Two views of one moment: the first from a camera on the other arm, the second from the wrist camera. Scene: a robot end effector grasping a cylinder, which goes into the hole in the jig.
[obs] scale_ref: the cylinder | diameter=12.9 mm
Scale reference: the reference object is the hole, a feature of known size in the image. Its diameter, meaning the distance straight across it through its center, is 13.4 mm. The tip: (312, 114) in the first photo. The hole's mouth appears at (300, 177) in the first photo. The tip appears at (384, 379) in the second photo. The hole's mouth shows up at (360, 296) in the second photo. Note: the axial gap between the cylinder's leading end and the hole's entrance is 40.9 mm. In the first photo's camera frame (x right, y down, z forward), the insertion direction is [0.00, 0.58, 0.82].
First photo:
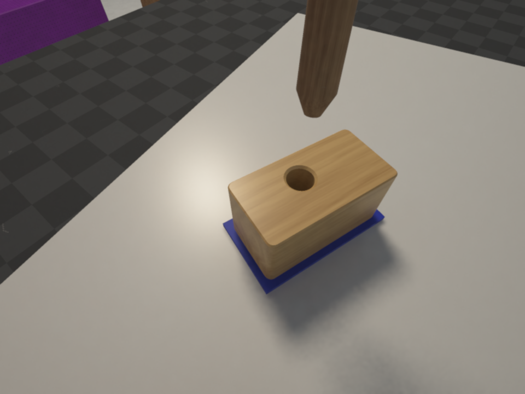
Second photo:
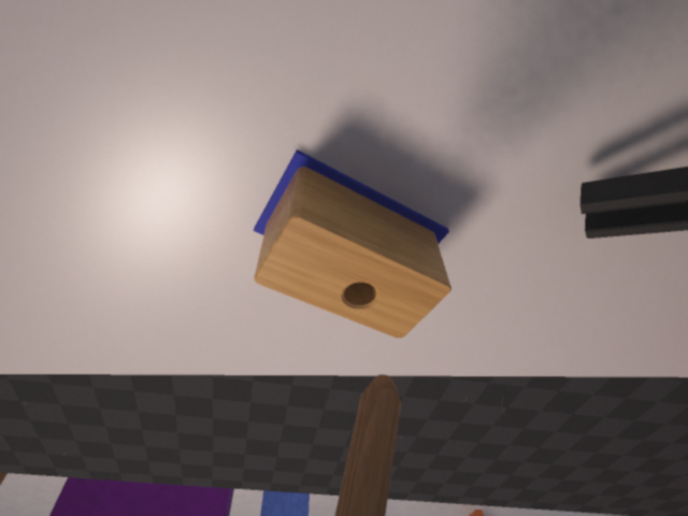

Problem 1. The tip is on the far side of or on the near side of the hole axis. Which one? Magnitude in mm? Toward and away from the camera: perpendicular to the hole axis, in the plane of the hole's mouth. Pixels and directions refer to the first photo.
7 mm to the near side
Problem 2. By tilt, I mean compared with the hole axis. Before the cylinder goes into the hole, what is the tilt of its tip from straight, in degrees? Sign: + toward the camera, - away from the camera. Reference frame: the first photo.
+15°
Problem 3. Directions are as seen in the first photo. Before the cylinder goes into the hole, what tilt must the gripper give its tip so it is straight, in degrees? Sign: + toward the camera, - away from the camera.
-15°
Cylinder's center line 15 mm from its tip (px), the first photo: (320, 65)
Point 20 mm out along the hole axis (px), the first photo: (306, 146)
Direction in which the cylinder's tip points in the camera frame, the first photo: [-0.05, 0.76, 0.65]
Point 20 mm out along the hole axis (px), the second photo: (362, 333)
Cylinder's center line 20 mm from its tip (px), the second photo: (373, 438)
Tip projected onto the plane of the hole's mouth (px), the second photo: (375, 292)
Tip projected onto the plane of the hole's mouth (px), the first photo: (298, 189)
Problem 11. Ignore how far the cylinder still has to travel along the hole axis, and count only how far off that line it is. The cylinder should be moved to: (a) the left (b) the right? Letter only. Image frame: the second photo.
a
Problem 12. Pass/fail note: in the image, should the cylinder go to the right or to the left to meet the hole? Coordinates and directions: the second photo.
To the left
